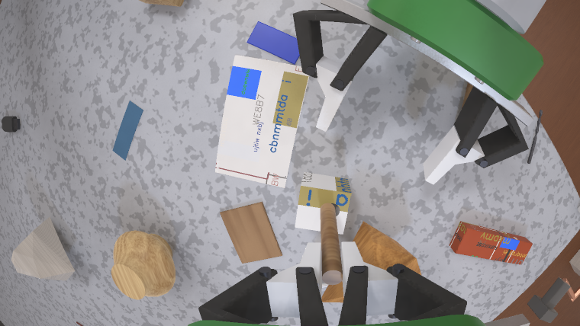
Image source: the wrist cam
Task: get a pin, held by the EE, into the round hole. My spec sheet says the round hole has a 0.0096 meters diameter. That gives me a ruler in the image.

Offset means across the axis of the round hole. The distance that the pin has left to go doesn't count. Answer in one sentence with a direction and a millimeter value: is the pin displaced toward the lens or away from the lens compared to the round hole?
It is displaced 1.5 mm toward the lens.
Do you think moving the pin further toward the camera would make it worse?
Yes
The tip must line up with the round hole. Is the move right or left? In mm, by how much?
2.8 mm right
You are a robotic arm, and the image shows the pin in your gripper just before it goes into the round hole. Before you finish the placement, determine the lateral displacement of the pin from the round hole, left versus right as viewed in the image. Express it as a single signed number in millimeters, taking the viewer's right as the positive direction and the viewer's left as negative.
-2.8 mm
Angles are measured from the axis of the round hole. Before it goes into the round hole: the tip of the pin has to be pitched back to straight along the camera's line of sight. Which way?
Away from the lens
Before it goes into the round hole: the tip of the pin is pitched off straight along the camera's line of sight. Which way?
Toward the lens
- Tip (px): (327, 209)
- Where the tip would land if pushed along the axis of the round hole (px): (327, 208)
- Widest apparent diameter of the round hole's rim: 15 px
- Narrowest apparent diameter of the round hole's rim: 14 px
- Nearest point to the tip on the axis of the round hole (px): (332, 211)
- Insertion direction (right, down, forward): [-0.04, -0.30, 0.95]
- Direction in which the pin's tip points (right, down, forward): [-0.06, -0.42, 0.91]
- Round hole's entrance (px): (332, 210)
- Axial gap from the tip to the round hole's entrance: 1.7 mm
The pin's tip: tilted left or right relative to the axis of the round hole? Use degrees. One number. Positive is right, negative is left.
-1
